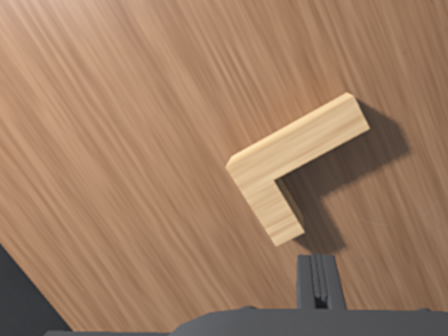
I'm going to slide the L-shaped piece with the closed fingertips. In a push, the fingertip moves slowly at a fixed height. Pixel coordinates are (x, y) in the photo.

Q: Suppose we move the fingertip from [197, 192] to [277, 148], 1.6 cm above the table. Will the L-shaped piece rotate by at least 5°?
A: Yes

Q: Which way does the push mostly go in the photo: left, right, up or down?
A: right
